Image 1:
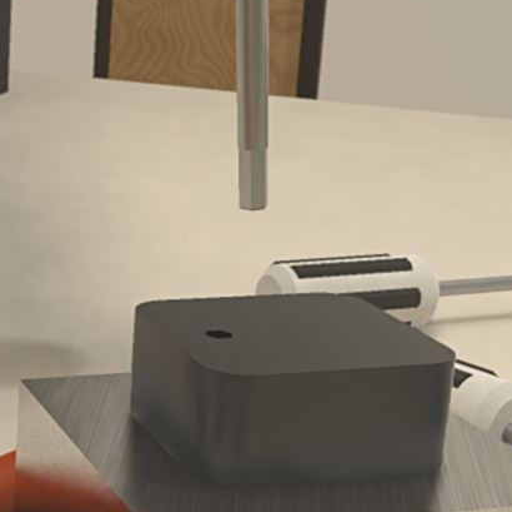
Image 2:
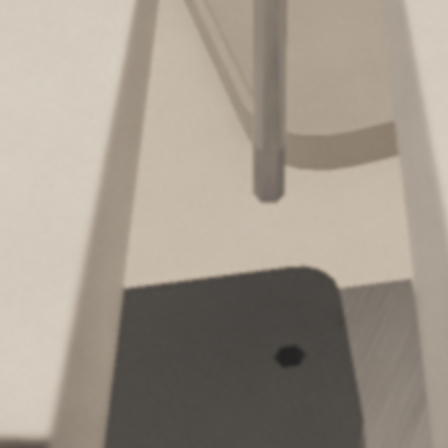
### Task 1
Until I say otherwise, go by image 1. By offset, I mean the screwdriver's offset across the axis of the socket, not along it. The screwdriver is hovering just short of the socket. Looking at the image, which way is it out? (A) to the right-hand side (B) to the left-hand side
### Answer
A

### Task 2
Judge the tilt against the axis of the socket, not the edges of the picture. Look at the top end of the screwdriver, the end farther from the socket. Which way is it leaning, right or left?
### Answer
Left

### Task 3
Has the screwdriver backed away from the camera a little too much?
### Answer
No

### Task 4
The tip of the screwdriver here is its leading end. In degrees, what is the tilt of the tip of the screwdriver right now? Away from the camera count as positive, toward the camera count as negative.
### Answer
+3°

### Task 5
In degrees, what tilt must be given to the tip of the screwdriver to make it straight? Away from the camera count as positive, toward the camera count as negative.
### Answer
-3°

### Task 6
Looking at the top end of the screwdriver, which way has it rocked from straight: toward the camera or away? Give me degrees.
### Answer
Toward the camera, 3°
